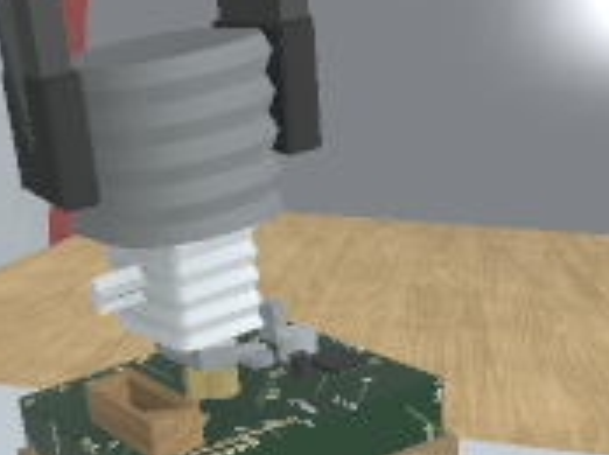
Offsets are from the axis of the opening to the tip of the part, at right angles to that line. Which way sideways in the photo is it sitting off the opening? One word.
right

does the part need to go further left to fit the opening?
yes

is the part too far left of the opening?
no

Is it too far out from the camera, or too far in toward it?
Too far out from the camera, 3.4 mm.

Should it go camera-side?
Yes.

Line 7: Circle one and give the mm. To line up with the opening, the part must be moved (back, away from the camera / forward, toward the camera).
Forward, toward the camera, 3.4 mm
